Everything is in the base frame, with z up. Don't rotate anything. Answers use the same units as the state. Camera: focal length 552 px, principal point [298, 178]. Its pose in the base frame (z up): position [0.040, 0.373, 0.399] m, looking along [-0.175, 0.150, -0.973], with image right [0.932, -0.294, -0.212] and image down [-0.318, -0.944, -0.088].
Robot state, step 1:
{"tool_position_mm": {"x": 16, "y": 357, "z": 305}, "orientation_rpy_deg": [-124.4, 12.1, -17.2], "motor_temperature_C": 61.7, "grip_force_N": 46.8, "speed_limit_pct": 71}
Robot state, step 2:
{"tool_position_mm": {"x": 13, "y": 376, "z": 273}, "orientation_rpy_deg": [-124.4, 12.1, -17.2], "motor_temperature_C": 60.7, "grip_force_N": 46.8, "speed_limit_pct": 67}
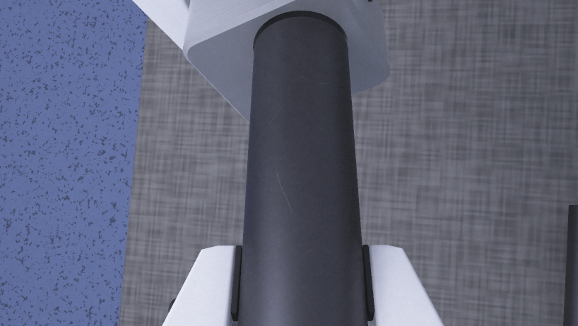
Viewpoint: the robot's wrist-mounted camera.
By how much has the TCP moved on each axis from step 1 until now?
{"x": -3, "y": 19, "z": -32}

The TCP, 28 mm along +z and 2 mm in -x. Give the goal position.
{"x": 11, "y": 376, "z": 301}
